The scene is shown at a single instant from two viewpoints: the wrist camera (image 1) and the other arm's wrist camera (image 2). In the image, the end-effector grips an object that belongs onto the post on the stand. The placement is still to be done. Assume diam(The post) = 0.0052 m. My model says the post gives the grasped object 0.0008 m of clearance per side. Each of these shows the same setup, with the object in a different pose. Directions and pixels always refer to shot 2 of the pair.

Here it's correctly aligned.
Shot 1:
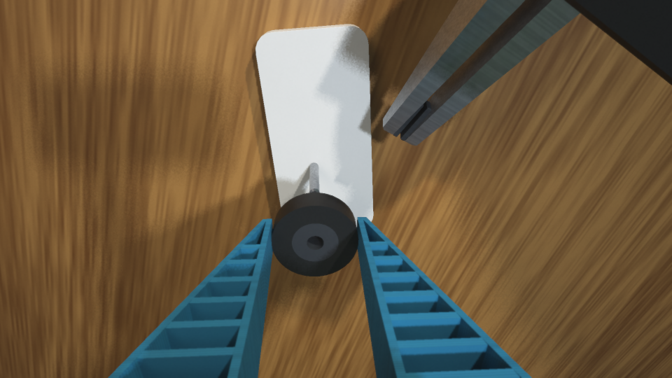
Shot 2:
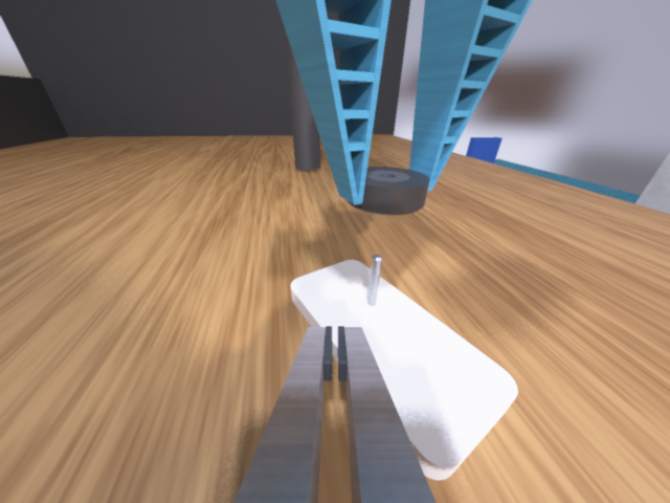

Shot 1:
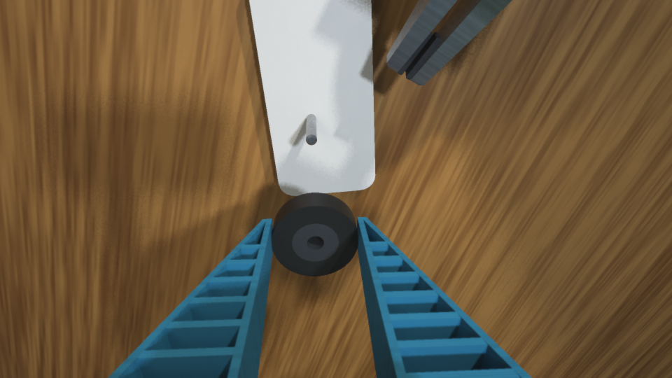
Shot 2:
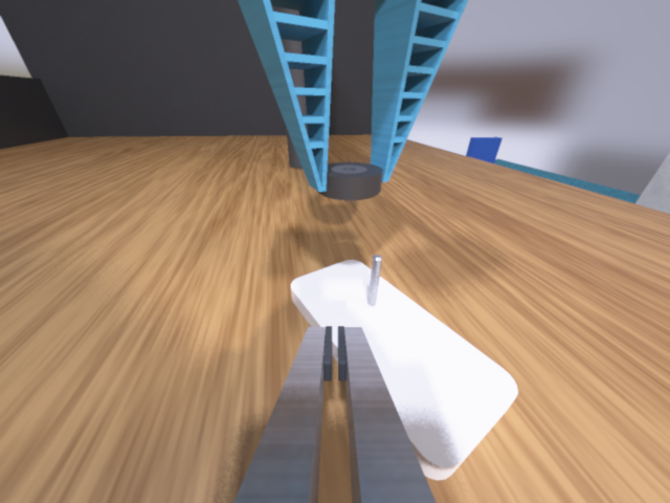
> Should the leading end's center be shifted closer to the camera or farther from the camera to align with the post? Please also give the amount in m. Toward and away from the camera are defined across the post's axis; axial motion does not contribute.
0.0230 m closer

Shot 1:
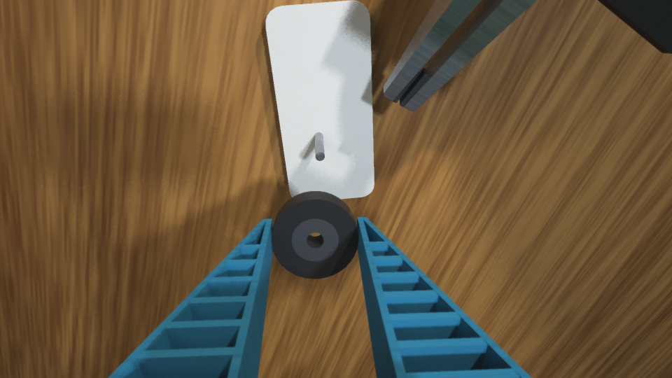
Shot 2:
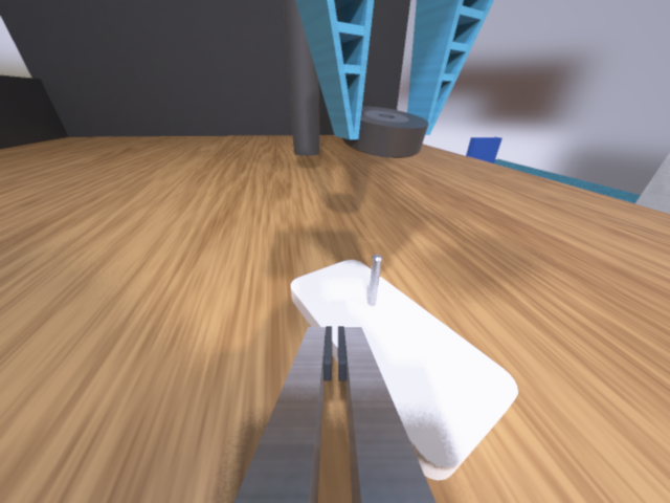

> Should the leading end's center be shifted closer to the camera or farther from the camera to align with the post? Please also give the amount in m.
0.0105 m closer

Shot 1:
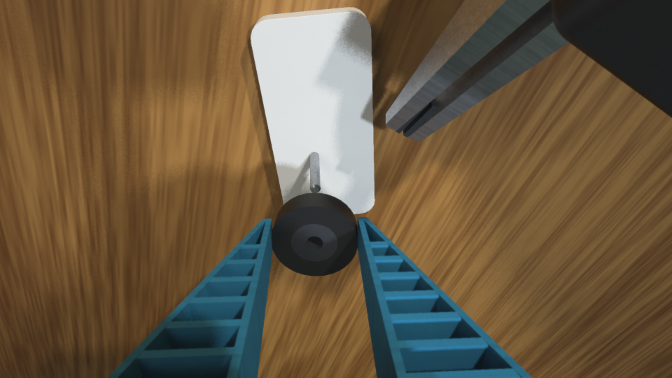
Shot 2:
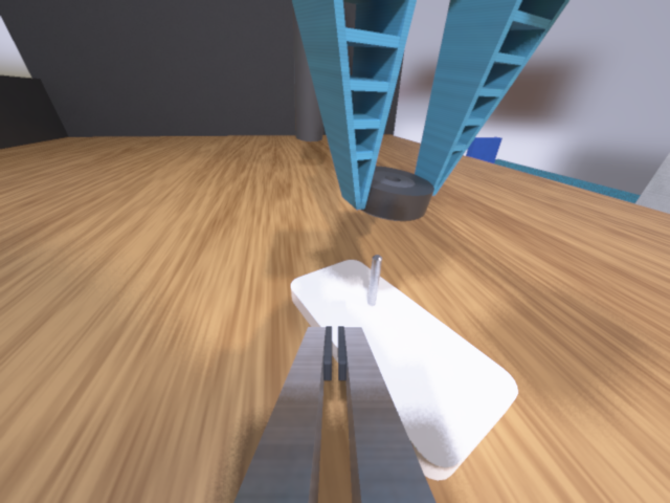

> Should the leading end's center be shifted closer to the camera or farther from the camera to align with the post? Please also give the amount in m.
0.0010 m farther

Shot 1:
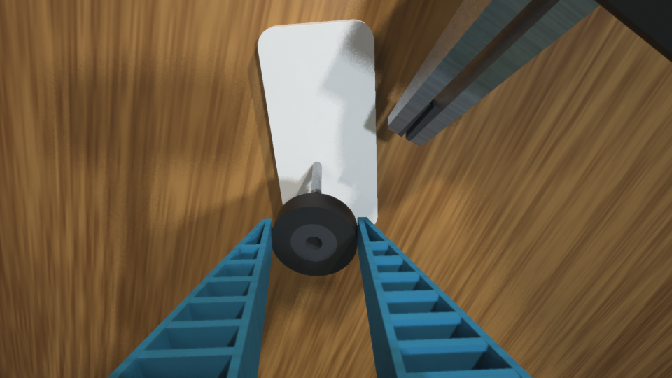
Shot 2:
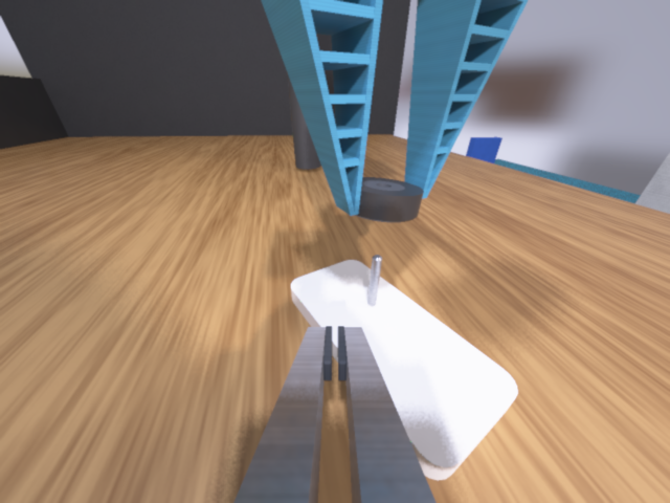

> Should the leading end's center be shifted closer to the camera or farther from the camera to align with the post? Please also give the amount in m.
0.0013 m closer
